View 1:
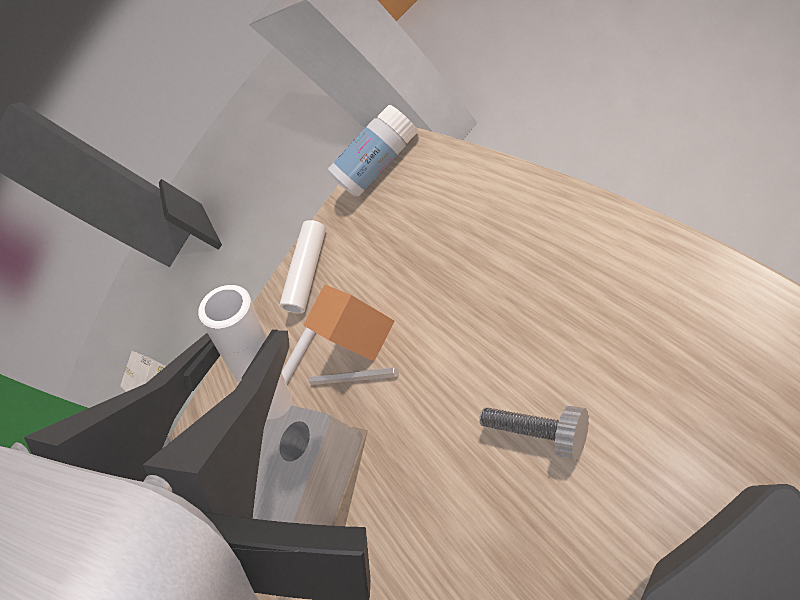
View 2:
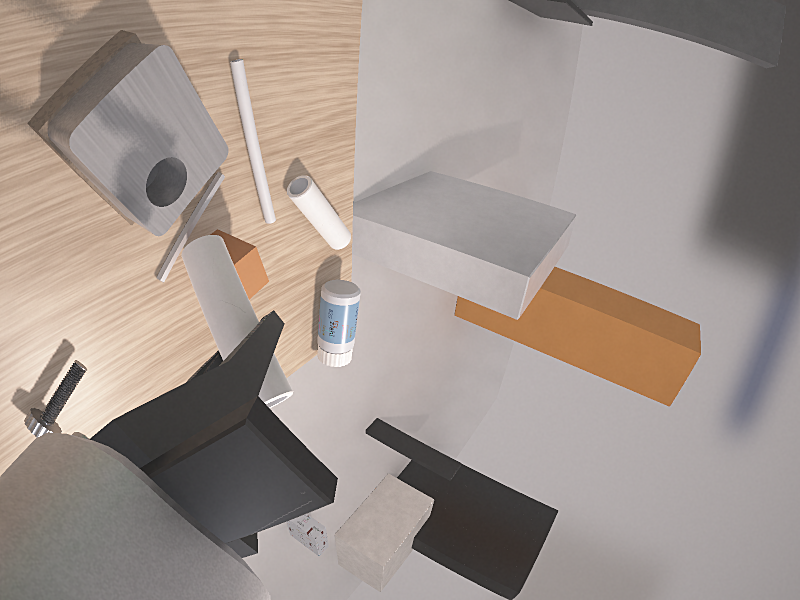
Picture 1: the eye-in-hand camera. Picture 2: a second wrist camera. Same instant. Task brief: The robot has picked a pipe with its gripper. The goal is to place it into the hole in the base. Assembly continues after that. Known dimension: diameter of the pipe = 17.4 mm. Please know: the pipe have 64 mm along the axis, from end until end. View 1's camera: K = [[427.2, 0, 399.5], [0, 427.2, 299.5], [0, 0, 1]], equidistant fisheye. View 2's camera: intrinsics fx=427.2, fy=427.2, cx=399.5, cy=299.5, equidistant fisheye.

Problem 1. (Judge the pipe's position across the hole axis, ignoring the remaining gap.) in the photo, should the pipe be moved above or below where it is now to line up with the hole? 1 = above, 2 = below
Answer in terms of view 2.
1
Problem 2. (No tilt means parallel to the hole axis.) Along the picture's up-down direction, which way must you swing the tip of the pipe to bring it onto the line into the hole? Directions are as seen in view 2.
Downward
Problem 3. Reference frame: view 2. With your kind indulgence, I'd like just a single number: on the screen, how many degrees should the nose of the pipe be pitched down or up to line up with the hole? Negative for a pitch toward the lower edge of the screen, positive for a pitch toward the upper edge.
-33°
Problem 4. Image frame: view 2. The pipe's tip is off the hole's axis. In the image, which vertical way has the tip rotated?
Up
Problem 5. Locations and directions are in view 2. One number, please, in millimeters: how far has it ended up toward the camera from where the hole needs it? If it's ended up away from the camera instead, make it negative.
-6.7 mm
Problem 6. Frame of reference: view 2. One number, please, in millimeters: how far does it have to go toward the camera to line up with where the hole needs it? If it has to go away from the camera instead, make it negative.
+6.7 mm
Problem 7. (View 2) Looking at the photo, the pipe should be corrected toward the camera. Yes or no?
Yes
